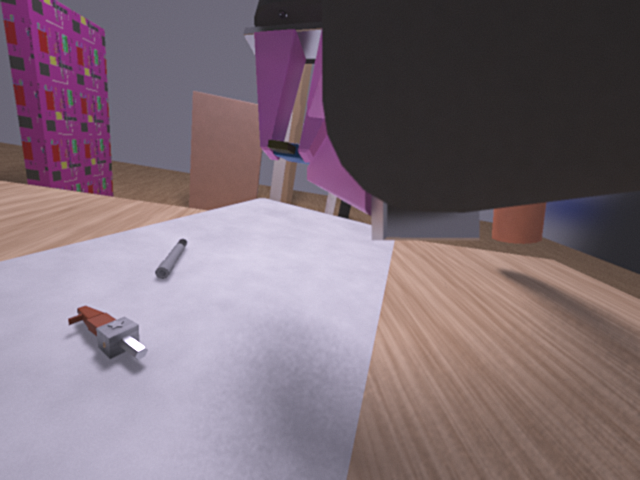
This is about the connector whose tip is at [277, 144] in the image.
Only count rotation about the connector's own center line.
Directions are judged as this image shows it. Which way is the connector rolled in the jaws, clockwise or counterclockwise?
Clockwise
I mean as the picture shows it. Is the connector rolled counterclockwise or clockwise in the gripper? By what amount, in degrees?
4° clockwise
